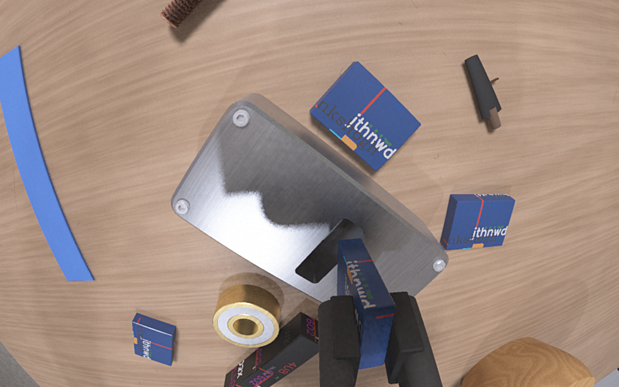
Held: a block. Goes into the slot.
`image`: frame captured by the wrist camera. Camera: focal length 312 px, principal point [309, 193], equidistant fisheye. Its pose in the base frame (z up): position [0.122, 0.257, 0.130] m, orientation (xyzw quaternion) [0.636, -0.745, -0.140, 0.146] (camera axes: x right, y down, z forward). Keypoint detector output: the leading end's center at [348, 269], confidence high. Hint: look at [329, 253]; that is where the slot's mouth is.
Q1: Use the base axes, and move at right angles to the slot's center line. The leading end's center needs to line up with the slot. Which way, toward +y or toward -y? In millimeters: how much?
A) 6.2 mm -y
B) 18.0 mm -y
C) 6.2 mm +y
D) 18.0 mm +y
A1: C

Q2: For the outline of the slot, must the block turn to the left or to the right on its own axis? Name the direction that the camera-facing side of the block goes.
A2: Right

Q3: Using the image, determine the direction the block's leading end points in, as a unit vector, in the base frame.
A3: [-0.01, 0.08, -1.00]

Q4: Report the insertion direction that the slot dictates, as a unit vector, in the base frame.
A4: [0.00, 0.00, -1.00]

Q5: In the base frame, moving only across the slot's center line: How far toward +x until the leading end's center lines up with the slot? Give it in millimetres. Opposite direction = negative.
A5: 7.0

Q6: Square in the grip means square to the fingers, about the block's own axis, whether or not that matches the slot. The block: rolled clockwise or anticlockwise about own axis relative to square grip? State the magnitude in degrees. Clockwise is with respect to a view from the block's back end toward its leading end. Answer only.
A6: 0°

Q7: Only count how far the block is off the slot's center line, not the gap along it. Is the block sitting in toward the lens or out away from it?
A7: out

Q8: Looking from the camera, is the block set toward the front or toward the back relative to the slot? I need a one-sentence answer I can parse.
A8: It is set toward the back.

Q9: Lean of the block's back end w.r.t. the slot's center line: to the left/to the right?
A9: Right

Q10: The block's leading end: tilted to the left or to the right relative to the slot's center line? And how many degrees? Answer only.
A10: 5° left

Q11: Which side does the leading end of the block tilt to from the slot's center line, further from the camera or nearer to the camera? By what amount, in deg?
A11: 1° further

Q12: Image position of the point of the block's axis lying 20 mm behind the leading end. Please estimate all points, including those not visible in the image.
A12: [361, 304]

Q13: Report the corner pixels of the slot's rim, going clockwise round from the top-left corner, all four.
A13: [344, 216], [367, 233], [315, 285], [292, 271]

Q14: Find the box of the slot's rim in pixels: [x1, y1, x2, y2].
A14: [292, 216, 367, 285]

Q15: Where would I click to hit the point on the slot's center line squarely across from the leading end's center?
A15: [330, 257]

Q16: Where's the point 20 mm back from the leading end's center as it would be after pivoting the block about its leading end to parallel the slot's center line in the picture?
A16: [357, 306]

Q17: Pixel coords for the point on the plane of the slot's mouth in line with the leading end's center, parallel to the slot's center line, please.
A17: [347, 265]
